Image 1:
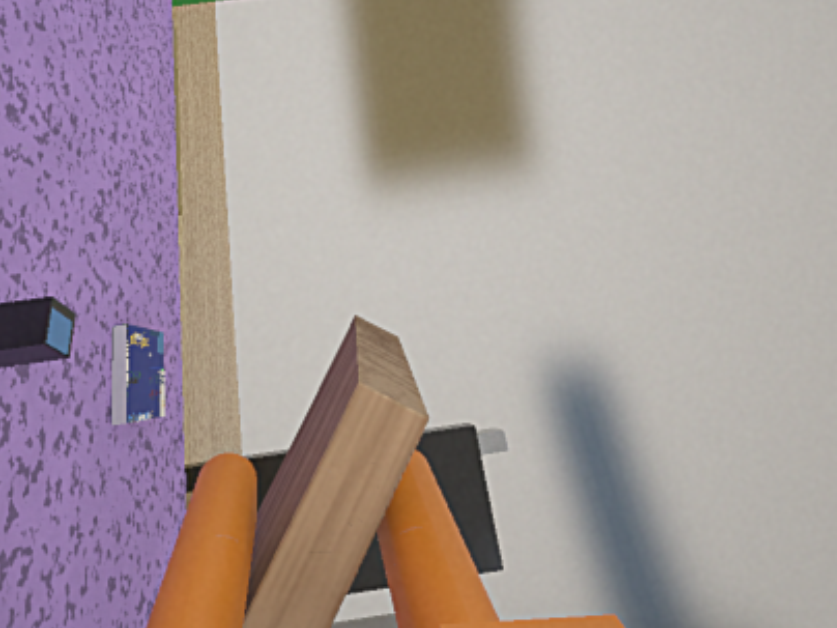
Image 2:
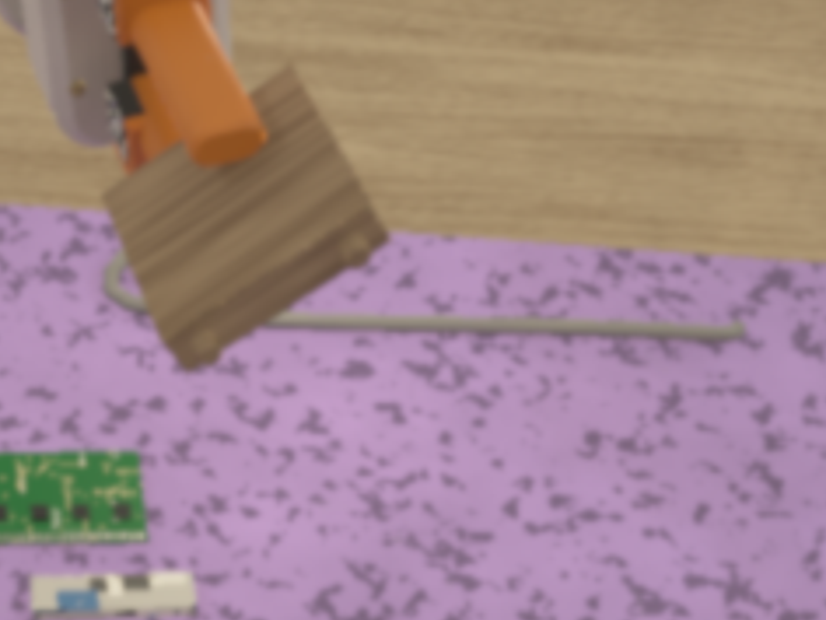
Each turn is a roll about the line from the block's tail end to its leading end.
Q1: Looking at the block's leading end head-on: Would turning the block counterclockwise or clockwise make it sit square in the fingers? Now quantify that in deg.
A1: 26.6 degrees clockwise

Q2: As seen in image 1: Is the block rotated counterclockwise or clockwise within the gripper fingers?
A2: clockwise

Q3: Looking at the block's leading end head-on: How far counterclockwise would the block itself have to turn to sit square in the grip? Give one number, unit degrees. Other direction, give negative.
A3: -26.6

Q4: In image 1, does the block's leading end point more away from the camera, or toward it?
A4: away
